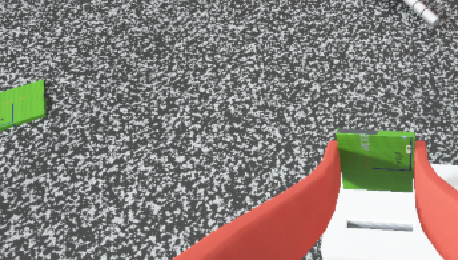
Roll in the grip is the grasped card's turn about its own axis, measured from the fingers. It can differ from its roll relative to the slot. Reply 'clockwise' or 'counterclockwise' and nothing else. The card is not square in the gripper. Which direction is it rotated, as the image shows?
clockwise
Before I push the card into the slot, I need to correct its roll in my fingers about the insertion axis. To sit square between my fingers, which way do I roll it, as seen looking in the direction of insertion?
Counterclockwise
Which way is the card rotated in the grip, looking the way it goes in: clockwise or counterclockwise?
clockwise
